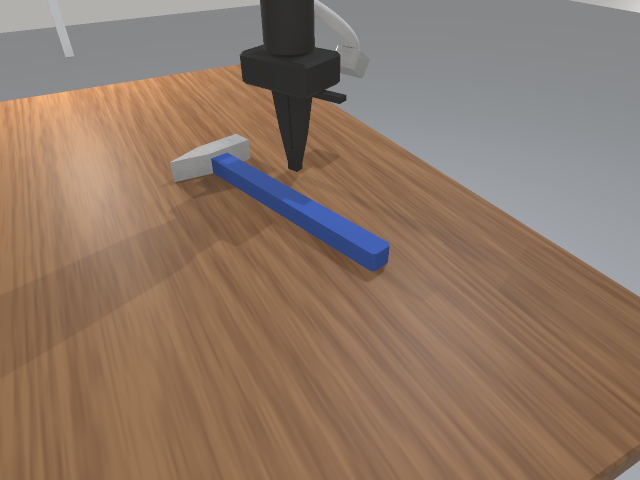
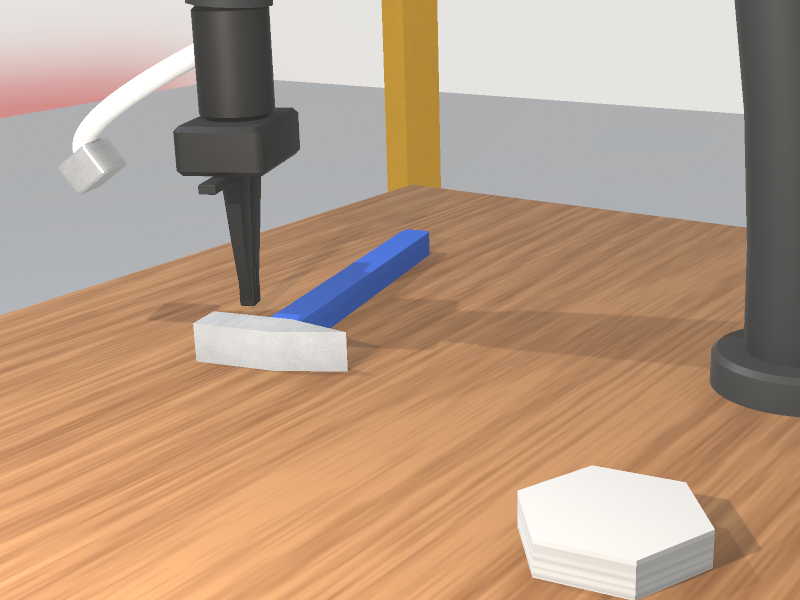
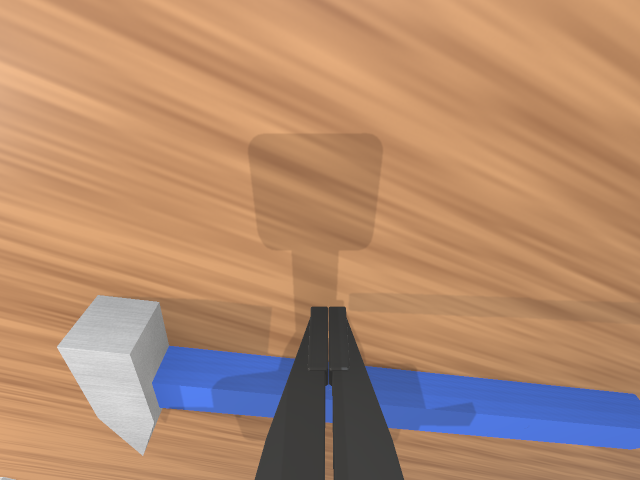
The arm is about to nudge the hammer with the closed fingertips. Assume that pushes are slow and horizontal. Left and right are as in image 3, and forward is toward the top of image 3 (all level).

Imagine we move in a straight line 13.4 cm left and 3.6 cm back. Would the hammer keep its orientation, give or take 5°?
No

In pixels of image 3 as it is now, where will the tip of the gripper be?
(33, 363)

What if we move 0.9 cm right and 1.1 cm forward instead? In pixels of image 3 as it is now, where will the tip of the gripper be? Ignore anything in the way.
(353, 295)
